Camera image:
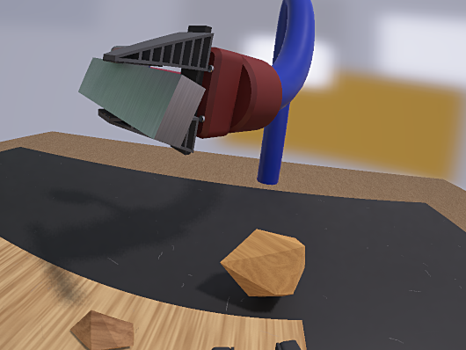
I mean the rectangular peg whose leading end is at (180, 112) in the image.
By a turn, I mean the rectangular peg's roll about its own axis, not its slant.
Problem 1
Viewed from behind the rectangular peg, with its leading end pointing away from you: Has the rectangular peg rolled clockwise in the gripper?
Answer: no
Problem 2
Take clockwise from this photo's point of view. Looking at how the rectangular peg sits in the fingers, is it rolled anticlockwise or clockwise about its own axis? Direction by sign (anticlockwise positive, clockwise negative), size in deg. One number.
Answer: -19.9
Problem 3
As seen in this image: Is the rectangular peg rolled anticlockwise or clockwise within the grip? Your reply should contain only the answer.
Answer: clockwise
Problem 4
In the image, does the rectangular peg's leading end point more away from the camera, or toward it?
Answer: toward
